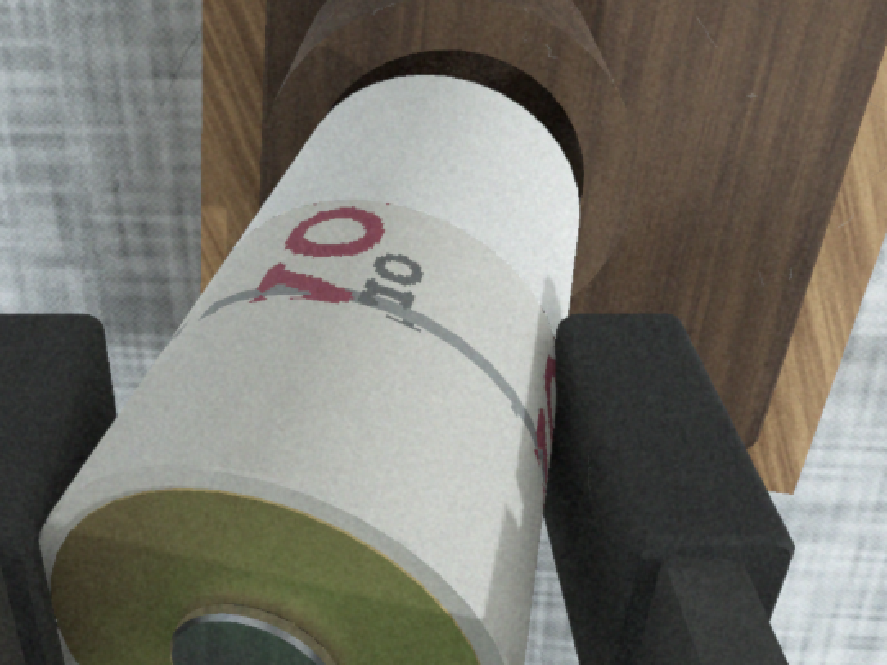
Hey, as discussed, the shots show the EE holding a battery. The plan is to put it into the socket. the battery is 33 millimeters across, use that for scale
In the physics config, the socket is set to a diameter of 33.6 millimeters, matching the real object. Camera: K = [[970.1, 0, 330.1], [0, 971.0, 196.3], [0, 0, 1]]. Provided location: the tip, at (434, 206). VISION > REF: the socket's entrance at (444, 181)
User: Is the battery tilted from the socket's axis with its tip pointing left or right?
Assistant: Right
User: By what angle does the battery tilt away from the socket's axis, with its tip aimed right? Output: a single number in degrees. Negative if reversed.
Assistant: +10
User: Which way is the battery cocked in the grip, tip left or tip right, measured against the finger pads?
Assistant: Right
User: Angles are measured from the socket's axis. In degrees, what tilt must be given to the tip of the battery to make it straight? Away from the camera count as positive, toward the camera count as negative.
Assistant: +4°
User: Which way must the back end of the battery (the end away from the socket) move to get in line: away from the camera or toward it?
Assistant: Toward it
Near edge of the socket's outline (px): (447, 49)
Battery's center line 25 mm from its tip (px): (385, 332)
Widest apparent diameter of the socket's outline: 274 px
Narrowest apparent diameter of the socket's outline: 247 px
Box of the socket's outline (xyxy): [309, 50, 583, 298]
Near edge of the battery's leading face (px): (435, 74)
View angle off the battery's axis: 31°
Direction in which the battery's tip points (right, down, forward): [0.28, -0.47, 0.84]
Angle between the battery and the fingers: 16°
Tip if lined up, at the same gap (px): (443, 206)
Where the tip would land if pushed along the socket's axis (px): (435, 181)
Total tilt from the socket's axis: 10°
